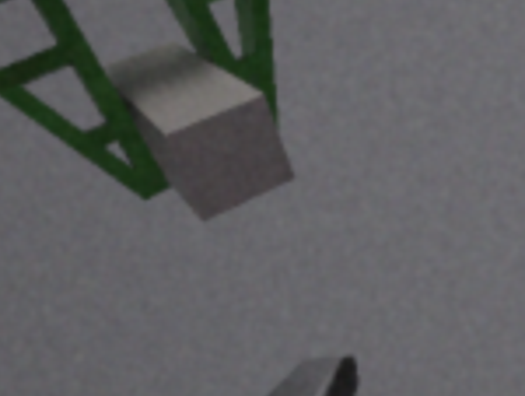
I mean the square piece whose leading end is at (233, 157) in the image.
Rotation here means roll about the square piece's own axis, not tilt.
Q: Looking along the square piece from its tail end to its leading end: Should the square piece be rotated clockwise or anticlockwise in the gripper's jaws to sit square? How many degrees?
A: 5 deg clockwise
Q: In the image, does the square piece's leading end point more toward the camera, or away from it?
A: toward
